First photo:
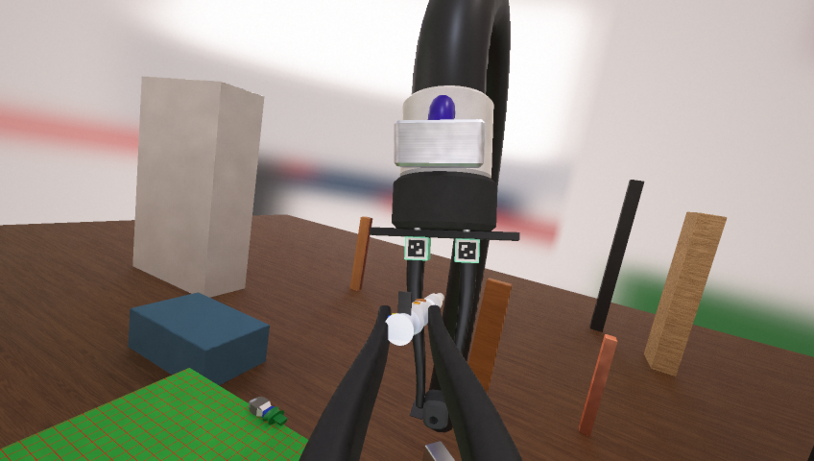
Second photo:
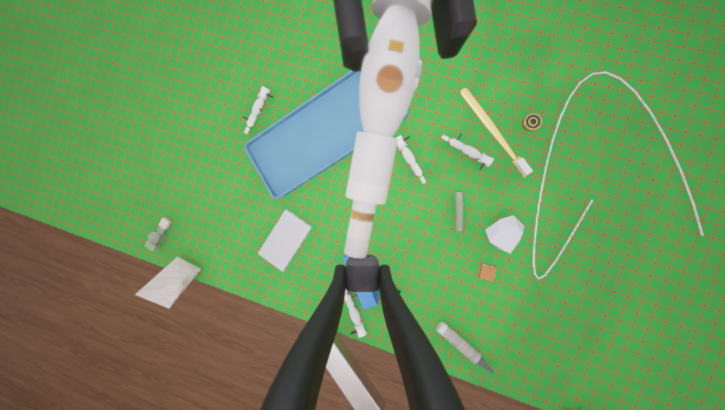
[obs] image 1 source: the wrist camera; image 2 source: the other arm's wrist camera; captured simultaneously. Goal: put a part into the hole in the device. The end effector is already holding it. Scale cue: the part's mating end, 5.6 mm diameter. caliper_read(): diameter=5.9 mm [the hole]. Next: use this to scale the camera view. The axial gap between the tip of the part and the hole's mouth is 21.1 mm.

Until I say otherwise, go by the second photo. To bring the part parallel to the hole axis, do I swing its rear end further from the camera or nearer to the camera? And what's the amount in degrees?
5° further

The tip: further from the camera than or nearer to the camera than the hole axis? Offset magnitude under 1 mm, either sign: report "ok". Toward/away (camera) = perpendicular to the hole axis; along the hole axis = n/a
nearer

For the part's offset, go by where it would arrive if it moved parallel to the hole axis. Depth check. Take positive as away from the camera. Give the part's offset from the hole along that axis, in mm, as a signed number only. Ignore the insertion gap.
-95.5

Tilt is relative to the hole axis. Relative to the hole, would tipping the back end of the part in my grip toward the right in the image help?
No

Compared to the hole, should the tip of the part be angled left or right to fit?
Right.
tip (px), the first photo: (439, 297)
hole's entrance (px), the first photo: (433, 420)
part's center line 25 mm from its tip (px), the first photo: (428, 306)
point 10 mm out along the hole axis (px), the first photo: (432, 430)
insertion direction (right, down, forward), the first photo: [0.15, -0.09, 0.98]
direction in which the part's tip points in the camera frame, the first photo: [0.33, -0.01, 0.94]
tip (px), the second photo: (355, 254)
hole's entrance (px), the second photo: (364, 256)
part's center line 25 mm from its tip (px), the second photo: (374, 153)
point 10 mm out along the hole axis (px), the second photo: (364, 238)
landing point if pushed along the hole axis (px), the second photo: (355, 337)
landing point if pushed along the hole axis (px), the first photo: (441, 288)

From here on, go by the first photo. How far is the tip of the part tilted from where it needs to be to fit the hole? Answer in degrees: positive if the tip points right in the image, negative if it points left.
+11°

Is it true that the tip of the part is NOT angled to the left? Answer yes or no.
yes
